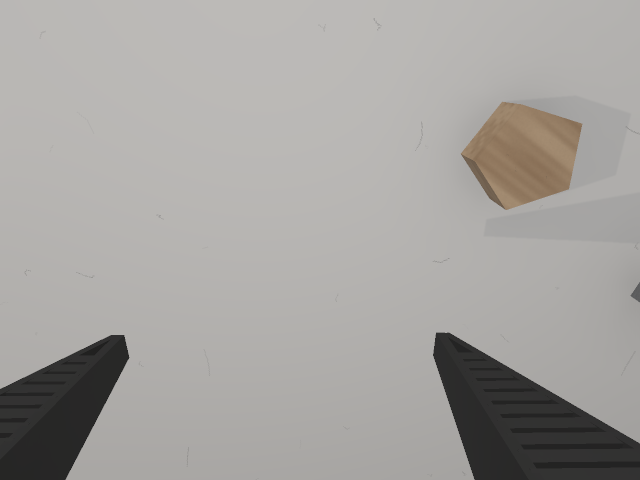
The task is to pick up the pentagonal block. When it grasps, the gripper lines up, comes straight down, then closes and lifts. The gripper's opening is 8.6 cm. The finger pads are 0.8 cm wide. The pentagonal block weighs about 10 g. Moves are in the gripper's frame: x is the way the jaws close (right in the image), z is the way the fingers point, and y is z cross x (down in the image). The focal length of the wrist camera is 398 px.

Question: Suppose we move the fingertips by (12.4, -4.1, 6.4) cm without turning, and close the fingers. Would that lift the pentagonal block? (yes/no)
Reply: no

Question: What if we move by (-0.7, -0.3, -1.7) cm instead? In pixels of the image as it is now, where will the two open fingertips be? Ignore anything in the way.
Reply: (62, 379) and (426, 376)

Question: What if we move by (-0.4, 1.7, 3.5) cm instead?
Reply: (164, 325) and (393, 324)

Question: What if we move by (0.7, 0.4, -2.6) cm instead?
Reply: (107, 433) and (494, 430)

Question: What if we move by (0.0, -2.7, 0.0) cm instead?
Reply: (107, 258) and (445, 256)

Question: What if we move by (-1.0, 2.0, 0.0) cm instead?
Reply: (104, 401) and (392, 399)

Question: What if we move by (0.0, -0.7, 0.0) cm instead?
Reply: (122, 326) and (437, 324)

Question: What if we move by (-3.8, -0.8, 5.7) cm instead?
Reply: (91, 241) and (305, 240)

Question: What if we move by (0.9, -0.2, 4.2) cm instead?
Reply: (200, 270) and (428, 269)
